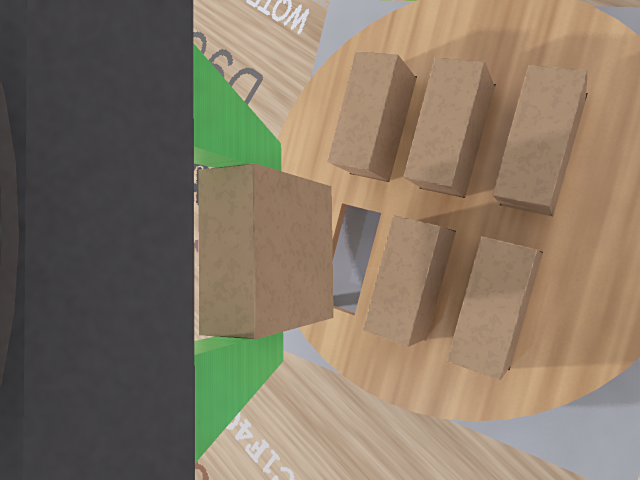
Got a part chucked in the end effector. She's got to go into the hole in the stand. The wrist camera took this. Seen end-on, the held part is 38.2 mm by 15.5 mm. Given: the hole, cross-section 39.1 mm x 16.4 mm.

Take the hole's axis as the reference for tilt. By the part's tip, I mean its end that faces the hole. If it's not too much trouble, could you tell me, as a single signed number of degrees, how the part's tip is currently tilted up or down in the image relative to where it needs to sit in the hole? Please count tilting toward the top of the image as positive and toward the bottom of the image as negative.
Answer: +2°

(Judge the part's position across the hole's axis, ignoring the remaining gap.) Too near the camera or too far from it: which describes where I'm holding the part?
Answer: Too near the camera.

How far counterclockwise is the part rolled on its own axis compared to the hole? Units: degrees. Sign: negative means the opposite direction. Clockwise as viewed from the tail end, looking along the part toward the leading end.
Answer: +16

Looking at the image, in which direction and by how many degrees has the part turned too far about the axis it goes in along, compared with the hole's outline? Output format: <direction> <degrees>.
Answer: counterclockwise 16

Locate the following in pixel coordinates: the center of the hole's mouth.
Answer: (348, 258)

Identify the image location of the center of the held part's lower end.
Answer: (309, 252)

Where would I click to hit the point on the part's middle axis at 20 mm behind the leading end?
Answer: (274, 251)

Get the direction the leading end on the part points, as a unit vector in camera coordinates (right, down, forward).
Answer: [0.44, 0.03, 0.90]

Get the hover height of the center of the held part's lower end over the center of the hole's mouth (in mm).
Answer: 40

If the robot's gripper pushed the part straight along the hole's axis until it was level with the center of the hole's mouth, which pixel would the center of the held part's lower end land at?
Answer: (359, 256)

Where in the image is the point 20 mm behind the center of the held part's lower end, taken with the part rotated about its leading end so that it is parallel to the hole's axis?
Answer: (273, 249)
